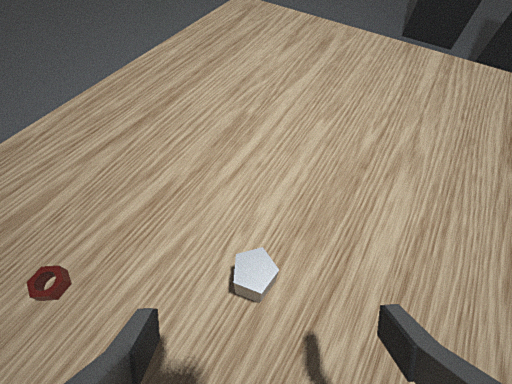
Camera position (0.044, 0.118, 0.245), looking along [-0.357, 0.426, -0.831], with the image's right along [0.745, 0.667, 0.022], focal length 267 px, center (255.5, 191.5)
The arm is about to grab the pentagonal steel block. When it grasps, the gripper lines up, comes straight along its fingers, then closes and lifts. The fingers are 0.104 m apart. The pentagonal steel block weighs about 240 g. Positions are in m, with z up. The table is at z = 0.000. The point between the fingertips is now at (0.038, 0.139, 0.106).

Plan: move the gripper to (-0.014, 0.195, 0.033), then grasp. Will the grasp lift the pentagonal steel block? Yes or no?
No

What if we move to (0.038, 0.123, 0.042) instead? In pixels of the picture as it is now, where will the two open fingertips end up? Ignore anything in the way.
(166, 359) and (327, 355)
